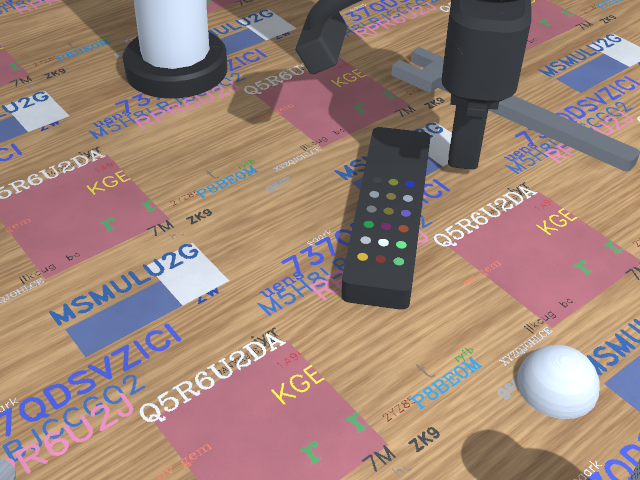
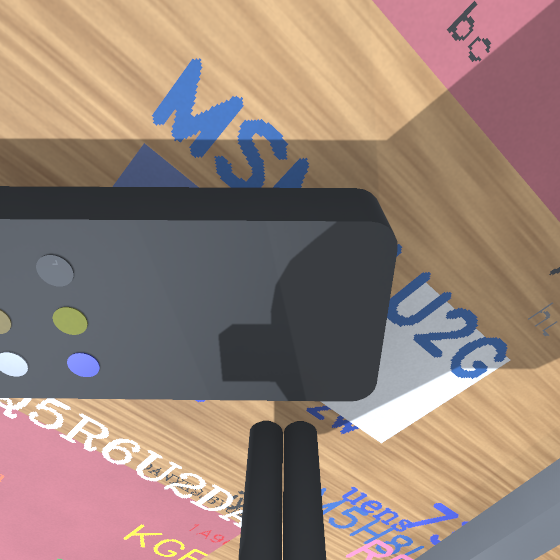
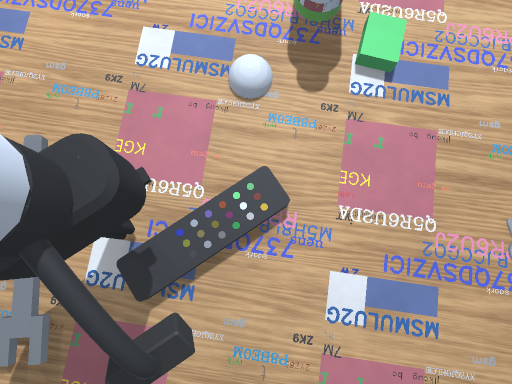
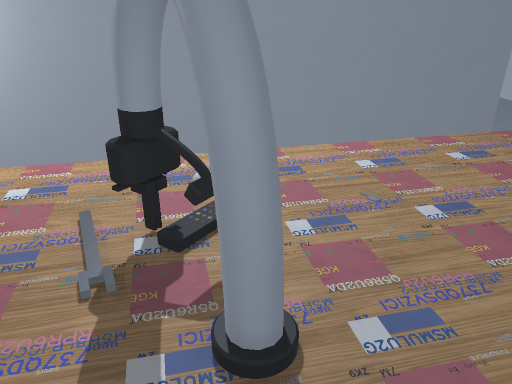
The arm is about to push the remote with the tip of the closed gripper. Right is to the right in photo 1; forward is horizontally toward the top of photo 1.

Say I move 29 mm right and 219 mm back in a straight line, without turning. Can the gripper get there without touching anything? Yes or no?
No
